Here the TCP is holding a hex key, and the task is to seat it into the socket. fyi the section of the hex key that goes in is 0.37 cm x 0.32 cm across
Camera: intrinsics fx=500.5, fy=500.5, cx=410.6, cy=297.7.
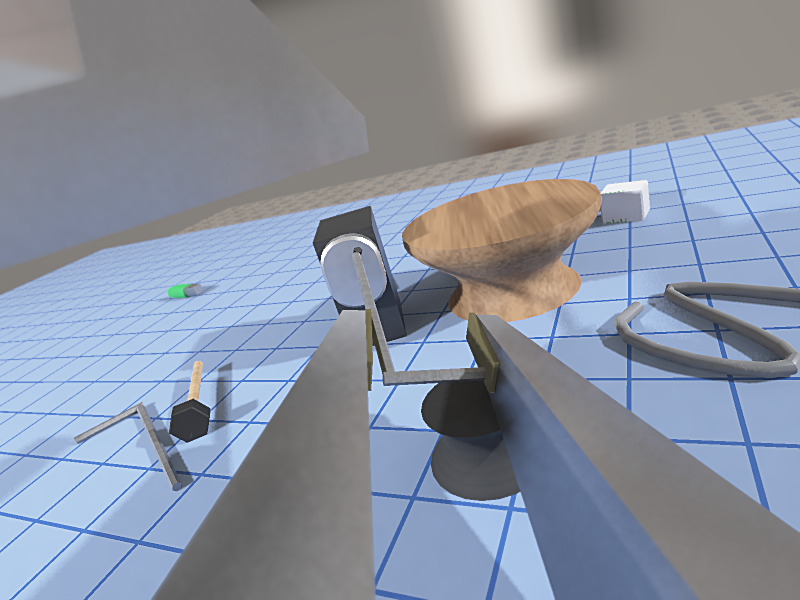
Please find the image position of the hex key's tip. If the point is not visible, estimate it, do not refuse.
[356, 255]
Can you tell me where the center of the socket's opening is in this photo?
[357, 251]
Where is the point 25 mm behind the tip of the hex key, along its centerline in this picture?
[363, 282]
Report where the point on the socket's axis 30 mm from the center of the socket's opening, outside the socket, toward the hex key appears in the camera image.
[357, 274]
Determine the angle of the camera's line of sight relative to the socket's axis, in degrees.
17 deg
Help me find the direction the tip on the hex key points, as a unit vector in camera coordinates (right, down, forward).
[-0.20, -0.47, 0.86]
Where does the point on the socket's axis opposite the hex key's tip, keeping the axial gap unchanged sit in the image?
[357, 259]
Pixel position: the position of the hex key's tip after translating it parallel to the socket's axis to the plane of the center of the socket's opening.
[356, 247]
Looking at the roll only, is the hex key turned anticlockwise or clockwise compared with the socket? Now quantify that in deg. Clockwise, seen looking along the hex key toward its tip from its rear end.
Hard to tell from this view: somewhere between 26 deg clockwise and 3 deg anticlockwise. I'd look again from closer, or from another side.
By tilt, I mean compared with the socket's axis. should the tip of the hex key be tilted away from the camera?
yes
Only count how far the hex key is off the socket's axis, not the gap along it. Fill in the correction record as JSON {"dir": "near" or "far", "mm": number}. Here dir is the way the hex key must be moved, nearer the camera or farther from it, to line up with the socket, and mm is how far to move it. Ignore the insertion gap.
{"dir": "far", "mm": 1.6}
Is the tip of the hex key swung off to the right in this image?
No.
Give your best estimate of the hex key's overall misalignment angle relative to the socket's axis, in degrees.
9 deg
